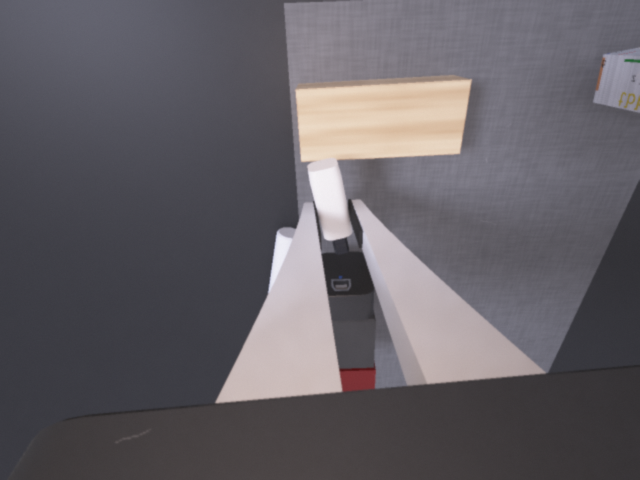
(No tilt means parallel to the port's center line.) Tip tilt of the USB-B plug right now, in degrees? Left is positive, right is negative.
-9.6°

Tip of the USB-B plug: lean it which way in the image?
Left

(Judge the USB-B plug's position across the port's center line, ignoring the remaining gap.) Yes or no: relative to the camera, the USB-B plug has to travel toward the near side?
Yes

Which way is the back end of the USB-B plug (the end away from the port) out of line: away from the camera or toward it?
Toward it

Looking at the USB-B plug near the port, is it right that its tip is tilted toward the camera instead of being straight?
No
